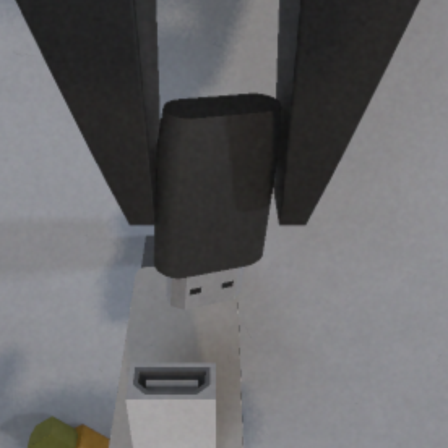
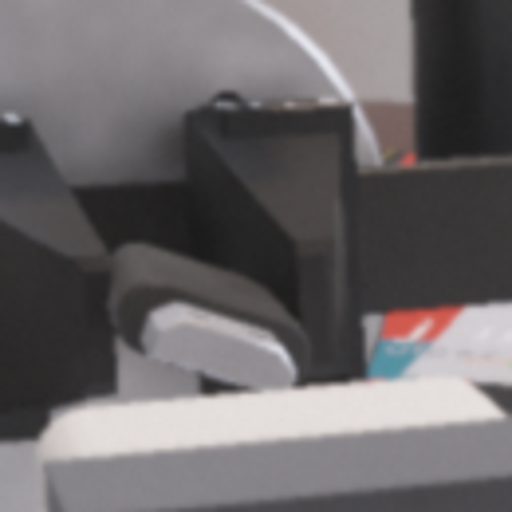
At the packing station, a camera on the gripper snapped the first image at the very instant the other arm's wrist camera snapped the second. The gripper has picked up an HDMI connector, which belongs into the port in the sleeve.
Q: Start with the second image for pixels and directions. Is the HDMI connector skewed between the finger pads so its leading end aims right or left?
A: left
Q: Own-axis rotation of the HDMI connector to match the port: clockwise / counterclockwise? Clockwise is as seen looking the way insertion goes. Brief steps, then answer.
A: Across its leading end, its midline runs from (218, 377) to (233, 333)
Matched to the port, that would run from (226, 378) to (224, 332)
So it's rolled about 22° counterclockwise
Answer: clockwise
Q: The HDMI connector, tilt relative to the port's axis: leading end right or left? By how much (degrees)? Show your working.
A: Leading end at (225, 355)
30 mm back along its center line: (193, 304)
If it were straight, that would be at (170, 282)
The difference has a component of 22.5 px right
At about 9.16 px/mm, that's 22.5 / 9.16 = 2.5 mm
Its rear end leans asin(2.5 / 30) = 5° that way, so its leading end points left
Answer: 5° left
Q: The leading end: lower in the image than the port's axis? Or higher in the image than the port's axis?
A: higher
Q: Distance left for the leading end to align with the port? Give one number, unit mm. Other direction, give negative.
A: 7.6
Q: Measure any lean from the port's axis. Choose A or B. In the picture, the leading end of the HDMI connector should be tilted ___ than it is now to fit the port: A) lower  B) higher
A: A
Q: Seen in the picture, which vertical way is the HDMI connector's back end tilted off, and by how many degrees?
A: Down, 5°
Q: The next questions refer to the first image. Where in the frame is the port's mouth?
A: (171, 380)
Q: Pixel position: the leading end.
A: (205, 297)
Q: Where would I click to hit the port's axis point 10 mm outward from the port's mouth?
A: (169, 351)
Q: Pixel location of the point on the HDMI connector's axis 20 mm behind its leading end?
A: (213, 208)
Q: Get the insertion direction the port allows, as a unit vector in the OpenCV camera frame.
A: [0.00, 0.79, 0.61]
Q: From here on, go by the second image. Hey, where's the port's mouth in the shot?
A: (203, 468)
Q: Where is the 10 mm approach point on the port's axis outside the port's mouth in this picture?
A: (181, 433)
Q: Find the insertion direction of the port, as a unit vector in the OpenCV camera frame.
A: [0.25, 0.26, -0.93]
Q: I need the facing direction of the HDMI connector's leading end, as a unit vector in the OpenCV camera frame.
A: [0.17, 0.18, -0.97]
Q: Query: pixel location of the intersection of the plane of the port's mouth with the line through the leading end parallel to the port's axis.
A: (291, 442)
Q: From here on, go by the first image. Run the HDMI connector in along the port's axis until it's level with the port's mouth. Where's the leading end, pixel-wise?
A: (206, 386)
